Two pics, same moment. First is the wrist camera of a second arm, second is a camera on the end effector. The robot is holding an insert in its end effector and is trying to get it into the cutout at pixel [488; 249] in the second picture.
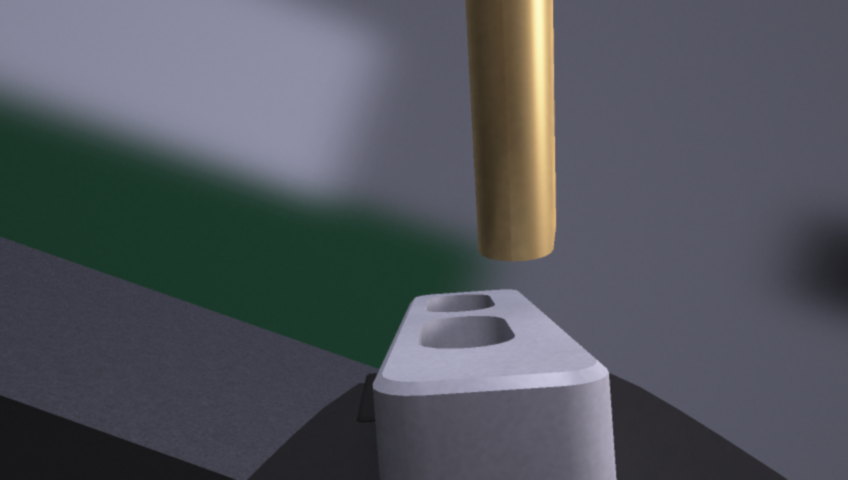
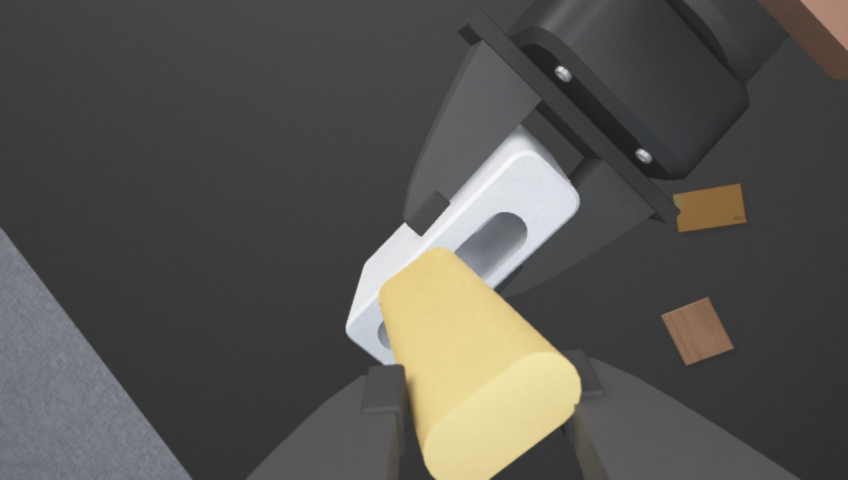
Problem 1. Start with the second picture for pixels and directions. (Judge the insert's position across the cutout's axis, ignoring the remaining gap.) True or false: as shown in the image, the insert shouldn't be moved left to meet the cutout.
True
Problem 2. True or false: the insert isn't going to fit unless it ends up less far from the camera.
True
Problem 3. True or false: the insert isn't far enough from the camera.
False
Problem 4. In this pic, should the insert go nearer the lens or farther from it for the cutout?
Nearer
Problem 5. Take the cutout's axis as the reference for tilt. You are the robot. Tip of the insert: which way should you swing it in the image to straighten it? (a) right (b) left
a
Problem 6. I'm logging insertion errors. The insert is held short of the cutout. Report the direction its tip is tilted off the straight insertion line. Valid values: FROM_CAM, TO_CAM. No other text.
FROM_CAM
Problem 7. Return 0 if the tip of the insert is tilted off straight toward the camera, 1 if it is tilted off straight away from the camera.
1
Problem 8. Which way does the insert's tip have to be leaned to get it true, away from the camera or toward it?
Toward
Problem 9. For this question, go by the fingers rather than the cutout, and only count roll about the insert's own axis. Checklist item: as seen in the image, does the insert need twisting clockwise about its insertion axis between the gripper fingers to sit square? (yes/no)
Yes
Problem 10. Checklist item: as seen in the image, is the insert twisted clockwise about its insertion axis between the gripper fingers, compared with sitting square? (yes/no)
No
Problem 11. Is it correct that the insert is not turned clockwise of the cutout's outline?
No
